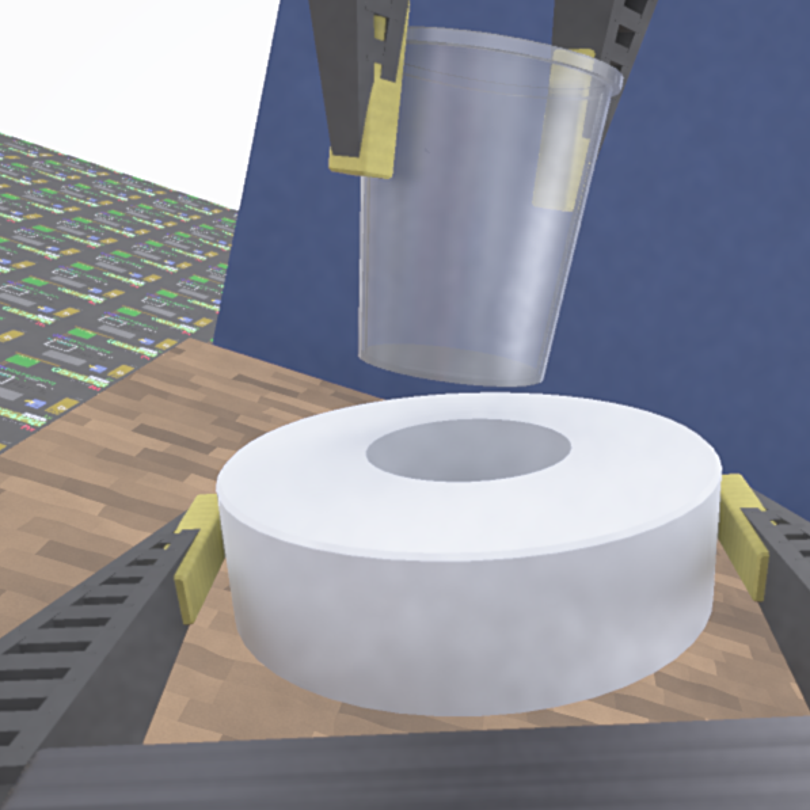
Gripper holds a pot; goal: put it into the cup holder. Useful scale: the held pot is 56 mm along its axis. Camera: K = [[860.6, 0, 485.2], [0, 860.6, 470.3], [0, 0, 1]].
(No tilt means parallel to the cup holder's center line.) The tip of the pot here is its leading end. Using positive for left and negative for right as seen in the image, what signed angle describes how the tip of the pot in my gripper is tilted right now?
10°
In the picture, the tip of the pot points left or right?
left
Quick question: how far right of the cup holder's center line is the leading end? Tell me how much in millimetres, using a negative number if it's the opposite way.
-2.7
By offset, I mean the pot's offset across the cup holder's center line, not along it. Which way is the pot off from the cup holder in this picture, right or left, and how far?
Left, 2.7 mm
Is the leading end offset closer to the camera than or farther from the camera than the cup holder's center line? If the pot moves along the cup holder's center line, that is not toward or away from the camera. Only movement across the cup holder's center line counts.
Farther
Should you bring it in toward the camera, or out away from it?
In toward the camera
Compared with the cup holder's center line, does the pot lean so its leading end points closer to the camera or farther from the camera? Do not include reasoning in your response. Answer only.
Closer
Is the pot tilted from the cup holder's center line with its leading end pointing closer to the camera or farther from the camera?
Closer
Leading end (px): (451,365)
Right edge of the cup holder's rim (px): (570,442)
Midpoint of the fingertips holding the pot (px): (470,194)
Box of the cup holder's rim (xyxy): [365, 418, 571, 482]
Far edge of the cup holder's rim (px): (466,419)
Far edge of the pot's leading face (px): (450,351)
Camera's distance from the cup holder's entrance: 16.5 cm
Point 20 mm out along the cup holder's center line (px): (464,343)
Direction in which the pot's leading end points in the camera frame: [-0.14, 0.95, 0.28]
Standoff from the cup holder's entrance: 13.5 mm
